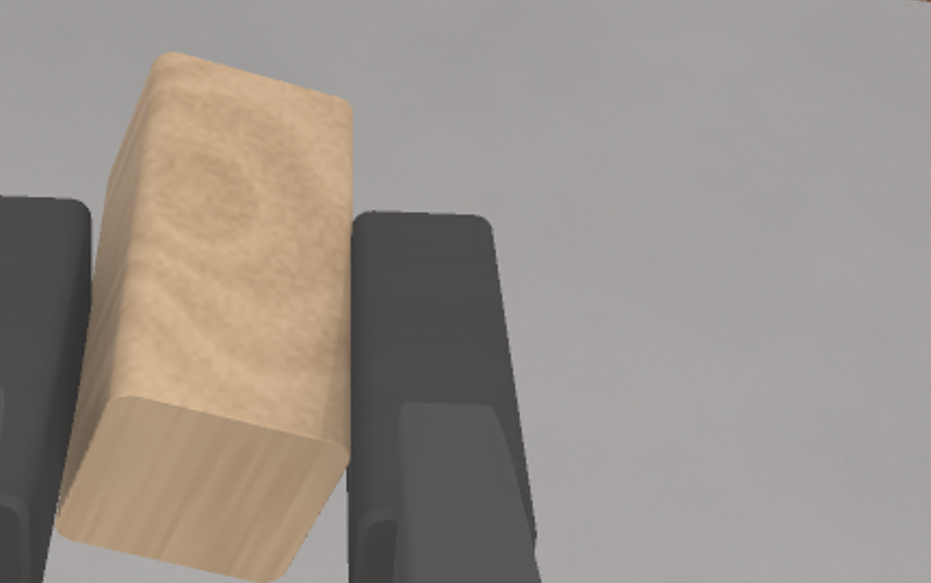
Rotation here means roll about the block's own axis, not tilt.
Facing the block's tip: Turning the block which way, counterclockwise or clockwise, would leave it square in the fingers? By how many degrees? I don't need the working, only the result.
clockwise, 16.9°
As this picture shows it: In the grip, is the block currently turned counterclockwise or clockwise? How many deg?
clockwise, 16.9°
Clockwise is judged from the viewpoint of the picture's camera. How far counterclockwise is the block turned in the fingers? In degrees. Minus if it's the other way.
-16.9
